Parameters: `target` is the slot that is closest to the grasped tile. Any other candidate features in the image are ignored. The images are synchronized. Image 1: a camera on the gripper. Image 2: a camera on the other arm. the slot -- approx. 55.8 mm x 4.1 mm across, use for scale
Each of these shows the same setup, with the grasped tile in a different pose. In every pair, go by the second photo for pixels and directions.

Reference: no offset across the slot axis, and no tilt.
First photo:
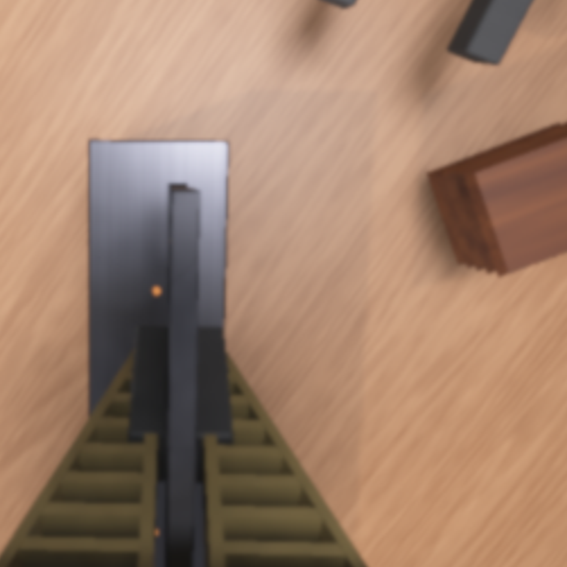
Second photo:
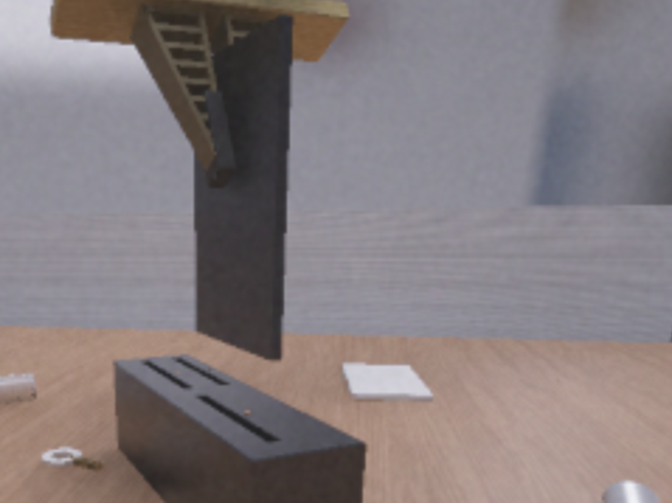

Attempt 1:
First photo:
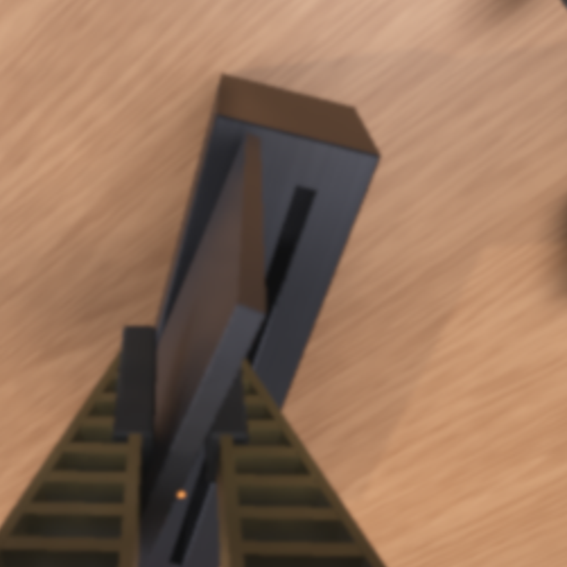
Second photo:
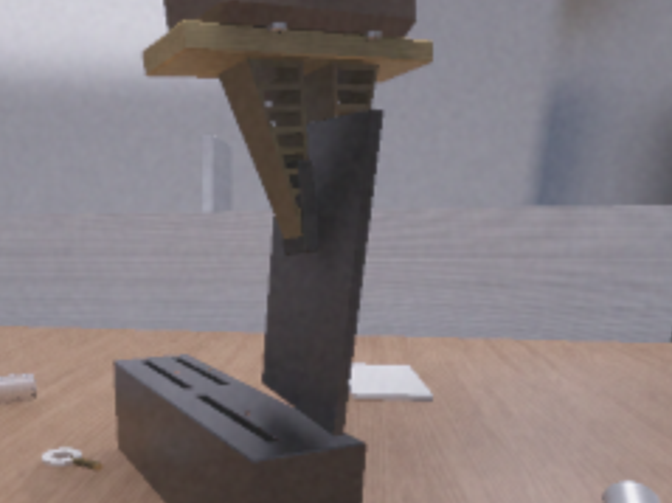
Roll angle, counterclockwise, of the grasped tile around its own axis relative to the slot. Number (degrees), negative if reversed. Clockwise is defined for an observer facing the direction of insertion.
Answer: -6
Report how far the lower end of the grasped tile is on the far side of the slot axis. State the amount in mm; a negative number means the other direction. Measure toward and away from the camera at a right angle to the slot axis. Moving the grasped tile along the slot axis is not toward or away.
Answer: -1
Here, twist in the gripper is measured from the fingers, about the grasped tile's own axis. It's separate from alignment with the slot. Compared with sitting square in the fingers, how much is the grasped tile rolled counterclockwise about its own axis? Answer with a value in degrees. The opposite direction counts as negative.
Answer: -19
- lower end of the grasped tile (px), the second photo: x=297, y=406

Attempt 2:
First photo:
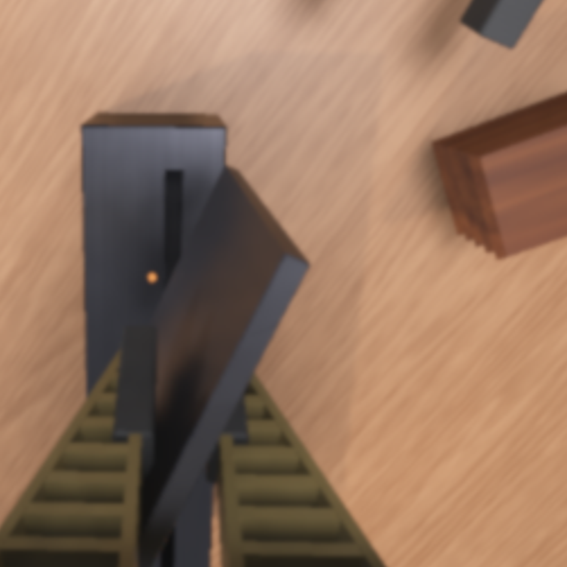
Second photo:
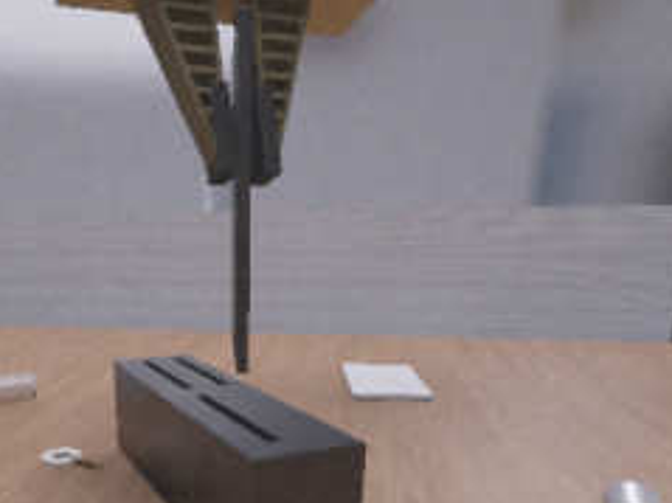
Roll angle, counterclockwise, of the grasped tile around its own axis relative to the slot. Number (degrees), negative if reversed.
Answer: -24
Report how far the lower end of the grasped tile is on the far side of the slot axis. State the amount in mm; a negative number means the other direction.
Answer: -7
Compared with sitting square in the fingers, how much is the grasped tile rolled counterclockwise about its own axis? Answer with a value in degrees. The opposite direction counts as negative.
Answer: -24
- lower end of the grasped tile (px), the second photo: x=238, y=350

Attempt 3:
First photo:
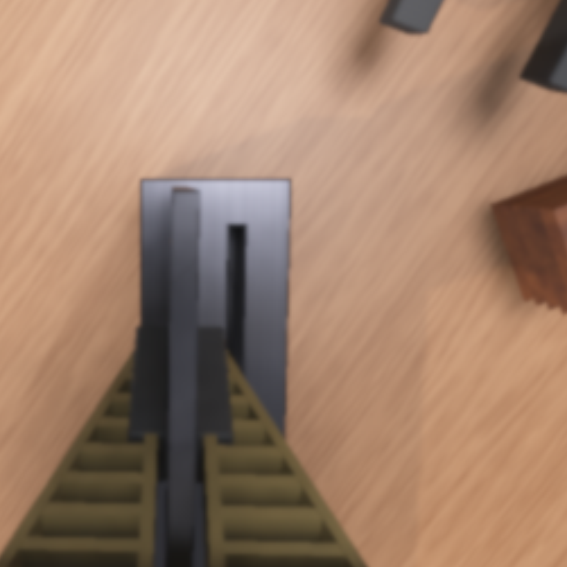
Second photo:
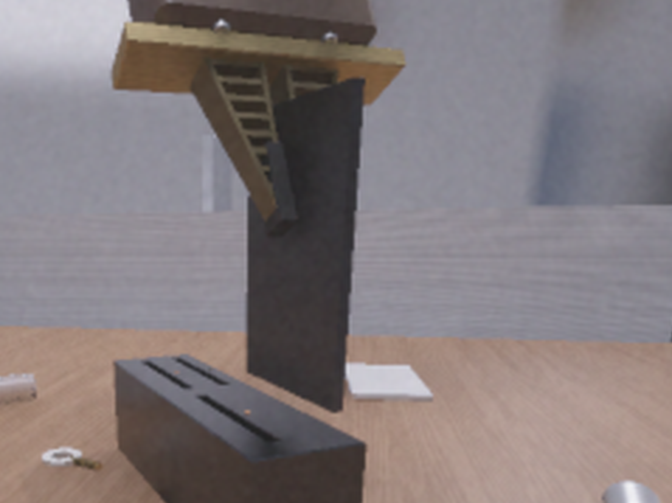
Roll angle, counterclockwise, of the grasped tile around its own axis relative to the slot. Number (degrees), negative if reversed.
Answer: -1
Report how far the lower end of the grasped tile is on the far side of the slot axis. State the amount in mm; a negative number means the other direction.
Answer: -2
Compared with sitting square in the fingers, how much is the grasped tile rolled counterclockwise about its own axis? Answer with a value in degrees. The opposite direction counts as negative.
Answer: 0
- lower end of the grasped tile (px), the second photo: x=288, y=389

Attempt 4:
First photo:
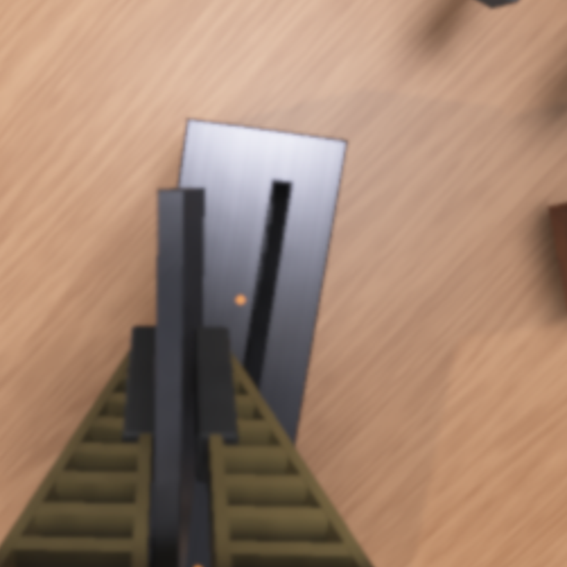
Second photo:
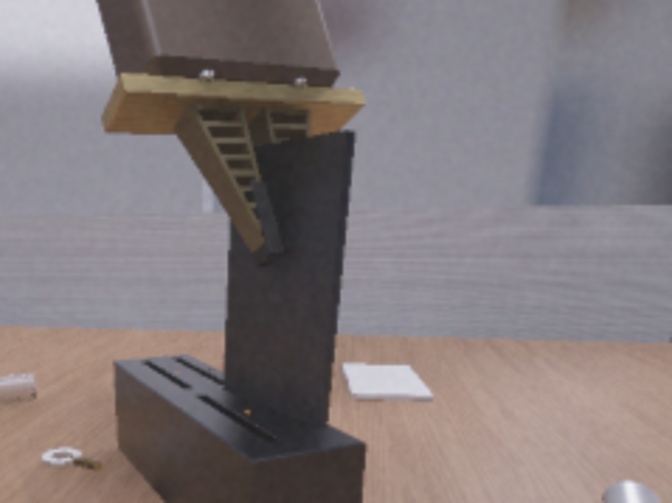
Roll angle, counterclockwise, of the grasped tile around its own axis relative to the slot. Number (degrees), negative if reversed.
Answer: 7
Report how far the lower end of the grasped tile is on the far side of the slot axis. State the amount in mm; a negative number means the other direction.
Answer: 10
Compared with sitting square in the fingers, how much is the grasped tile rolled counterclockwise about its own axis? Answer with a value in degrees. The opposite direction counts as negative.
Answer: 0
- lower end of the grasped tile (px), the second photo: x=269, y=407
